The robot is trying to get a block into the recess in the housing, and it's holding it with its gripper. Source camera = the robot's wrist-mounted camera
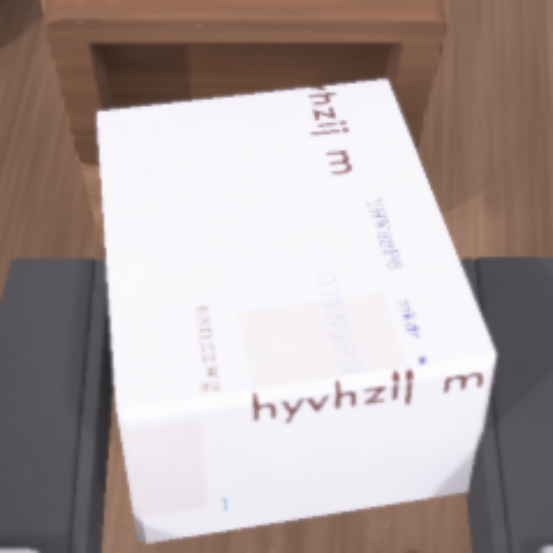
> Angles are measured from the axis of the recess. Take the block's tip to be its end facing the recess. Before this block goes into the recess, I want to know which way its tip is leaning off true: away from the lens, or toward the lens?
Away from the lens

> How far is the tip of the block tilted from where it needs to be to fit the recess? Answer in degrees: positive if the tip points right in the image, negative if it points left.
-9°

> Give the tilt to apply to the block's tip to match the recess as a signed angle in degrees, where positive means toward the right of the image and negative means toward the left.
+9°
